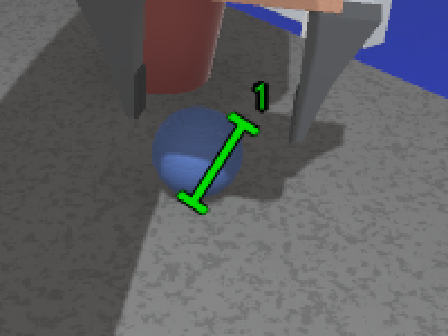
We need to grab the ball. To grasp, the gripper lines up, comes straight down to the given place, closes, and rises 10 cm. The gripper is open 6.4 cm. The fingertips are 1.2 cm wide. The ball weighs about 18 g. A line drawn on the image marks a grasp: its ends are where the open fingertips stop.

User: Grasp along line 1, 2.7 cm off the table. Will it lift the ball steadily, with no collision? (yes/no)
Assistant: no
